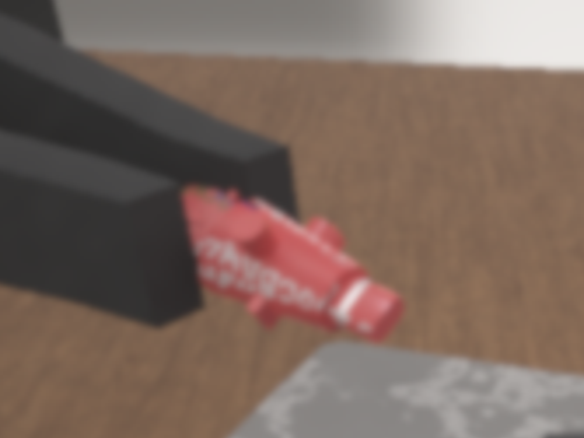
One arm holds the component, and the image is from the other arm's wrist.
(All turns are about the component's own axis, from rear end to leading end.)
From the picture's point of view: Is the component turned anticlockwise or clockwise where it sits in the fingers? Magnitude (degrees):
anticlockwise, 31.3°

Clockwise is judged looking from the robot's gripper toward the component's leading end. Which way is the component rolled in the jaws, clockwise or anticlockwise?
clockwise

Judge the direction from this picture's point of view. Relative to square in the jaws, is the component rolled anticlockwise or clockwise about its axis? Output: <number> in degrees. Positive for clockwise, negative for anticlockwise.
-31.3

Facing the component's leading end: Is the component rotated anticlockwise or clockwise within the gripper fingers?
anticlockwise
